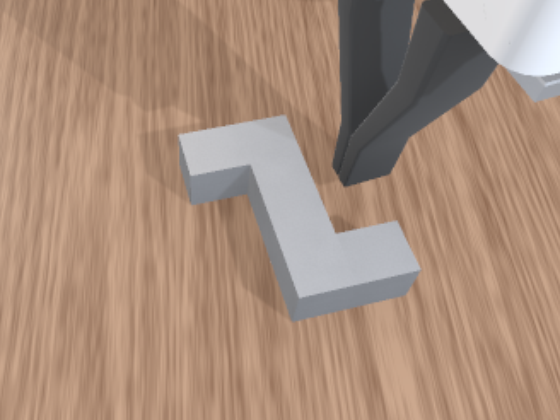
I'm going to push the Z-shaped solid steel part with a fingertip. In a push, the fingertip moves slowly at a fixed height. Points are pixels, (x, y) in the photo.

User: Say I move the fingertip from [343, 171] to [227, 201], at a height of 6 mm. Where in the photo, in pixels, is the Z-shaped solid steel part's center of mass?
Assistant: [288, 212]

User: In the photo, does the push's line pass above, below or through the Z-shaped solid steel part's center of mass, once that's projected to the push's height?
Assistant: Above it

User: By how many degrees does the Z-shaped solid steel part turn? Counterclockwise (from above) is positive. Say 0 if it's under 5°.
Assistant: 43
